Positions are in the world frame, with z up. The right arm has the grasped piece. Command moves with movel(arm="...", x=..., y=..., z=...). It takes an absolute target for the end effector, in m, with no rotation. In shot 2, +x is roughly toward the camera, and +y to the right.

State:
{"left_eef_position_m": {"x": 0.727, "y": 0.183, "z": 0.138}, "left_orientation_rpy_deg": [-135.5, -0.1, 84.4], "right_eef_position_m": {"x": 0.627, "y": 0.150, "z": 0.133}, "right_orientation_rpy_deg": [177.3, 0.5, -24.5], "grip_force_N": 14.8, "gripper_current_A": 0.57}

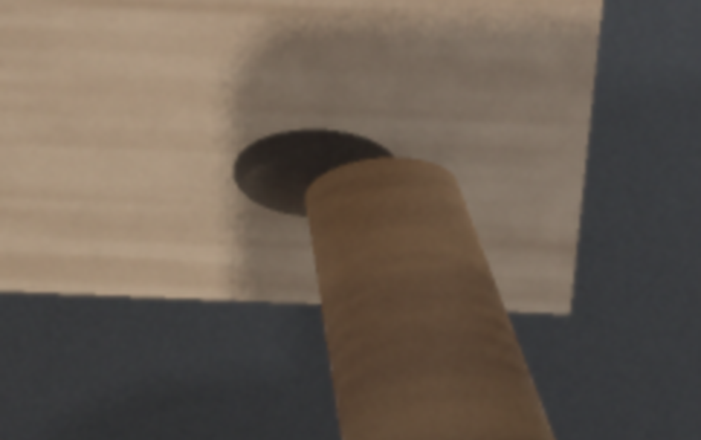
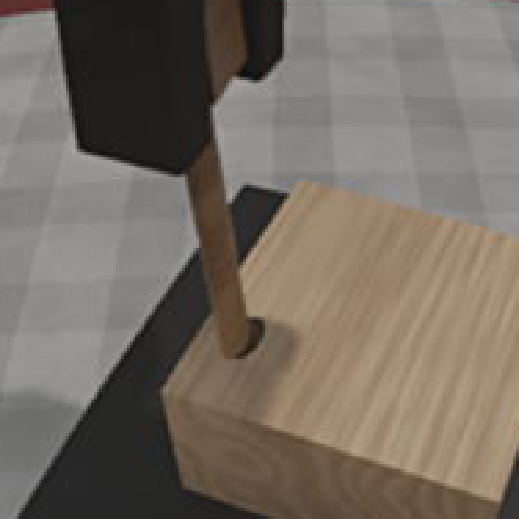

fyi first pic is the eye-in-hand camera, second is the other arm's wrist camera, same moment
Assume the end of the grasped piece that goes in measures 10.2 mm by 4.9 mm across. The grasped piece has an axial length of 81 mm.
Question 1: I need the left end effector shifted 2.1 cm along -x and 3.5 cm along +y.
movel(arm="left", x=0.706, y=0.218, z=0.138)
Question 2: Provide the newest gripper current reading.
0.57 A
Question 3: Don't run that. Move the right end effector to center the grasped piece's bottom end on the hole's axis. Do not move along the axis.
movel(arm="right", x=0.623, y=0.152, z=0.133)
